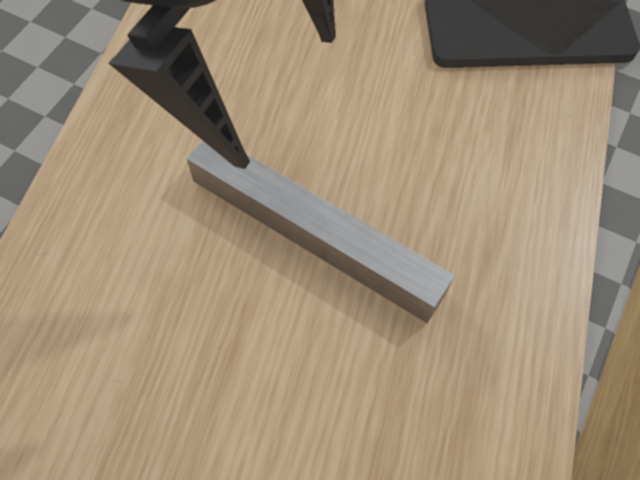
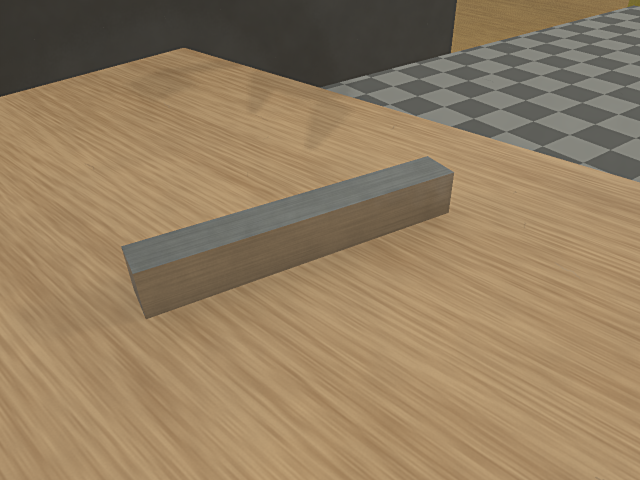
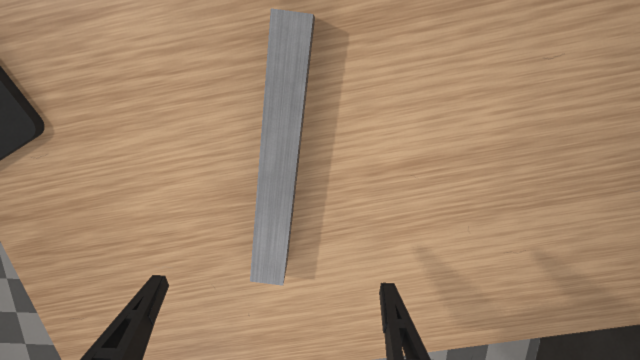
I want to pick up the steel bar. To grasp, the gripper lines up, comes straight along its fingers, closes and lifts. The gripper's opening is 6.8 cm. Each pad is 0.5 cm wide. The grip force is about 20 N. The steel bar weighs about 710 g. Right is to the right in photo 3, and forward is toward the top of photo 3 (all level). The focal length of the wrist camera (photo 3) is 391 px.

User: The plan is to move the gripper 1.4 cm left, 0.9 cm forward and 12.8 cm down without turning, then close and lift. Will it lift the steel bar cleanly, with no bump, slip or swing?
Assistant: Yes.

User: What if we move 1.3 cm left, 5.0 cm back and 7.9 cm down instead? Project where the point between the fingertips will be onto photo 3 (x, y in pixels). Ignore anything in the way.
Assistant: [272, 277]

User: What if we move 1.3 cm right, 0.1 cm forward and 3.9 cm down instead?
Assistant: [319, 225]

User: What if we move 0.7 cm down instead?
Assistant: [276, 272]

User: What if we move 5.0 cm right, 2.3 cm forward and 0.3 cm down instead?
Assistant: [434, 215]
